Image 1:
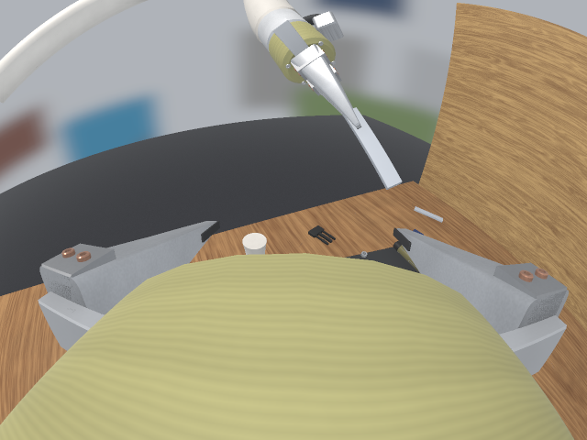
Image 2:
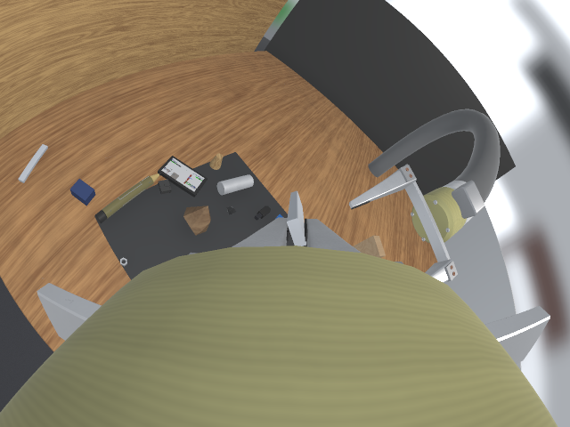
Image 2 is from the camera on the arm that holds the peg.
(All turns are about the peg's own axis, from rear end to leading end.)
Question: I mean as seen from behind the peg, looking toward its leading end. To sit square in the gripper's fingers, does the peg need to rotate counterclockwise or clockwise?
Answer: Clockwise
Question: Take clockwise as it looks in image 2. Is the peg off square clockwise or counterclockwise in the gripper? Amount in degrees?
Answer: Counterclockwise, 20°
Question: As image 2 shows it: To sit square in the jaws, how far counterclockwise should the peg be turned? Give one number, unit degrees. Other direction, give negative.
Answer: -20
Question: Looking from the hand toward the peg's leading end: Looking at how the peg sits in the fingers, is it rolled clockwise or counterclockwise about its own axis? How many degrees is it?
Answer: Counterclockwise, 20°
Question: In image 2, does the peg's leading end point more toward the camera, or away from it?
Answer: Away
